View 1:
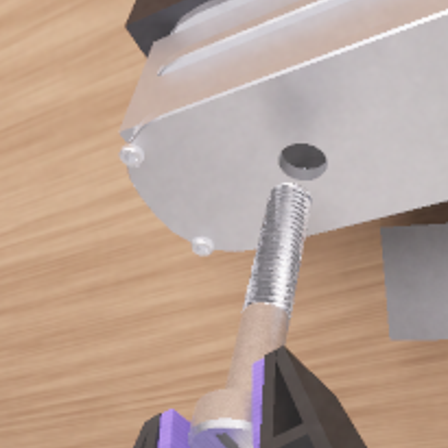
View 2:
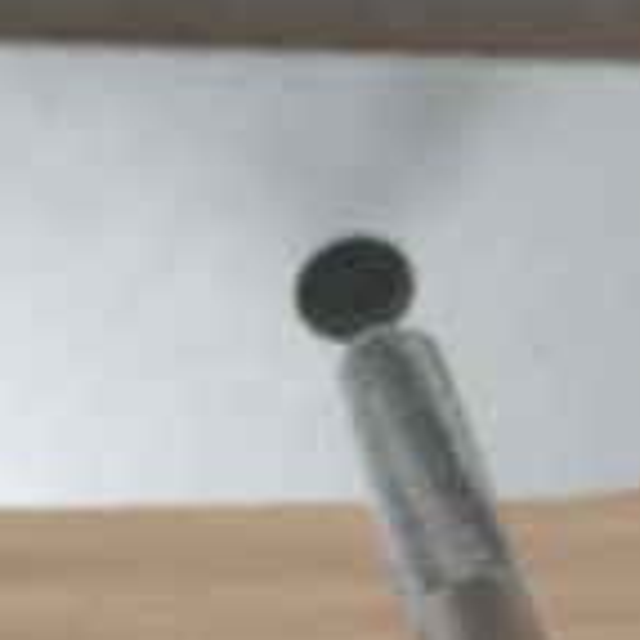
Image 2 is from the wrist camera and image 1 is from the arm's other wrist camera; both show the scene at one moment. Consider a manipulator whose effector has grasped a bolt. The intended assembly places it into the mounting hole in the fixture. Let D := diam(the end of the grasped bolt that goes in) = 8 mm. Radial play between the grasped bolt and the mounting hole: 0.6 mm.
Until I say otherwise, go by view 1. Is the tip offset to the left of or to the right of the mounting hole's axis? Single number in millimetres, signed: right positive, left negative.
-0.9
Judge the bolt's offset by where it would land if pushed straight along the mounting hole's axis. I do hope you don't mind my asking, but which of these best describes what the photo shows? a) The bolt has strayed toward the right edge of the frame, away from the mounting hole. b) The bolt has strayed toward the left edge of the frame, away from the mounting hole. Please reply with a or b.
b
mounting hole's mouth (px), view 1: (302, 162)
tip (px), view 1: (290, 198)
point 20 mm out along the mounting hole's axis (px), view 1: (287, 239)
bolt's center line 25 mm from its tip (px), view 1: (268, 303)
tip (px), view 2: (389, 370)
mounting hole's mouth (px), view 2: (354, 290)
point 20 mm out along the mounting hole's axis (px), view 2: (408, 445)
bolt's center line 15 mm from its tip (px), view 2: (432, 496)
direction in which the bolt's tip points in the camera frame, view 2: [-0.20, -0.62, 0.75]
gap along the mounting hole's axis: 9.9 mm
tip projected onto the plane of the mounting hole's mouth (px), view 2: (364, 296)
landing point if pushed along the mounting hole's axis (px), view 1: (297, 161)
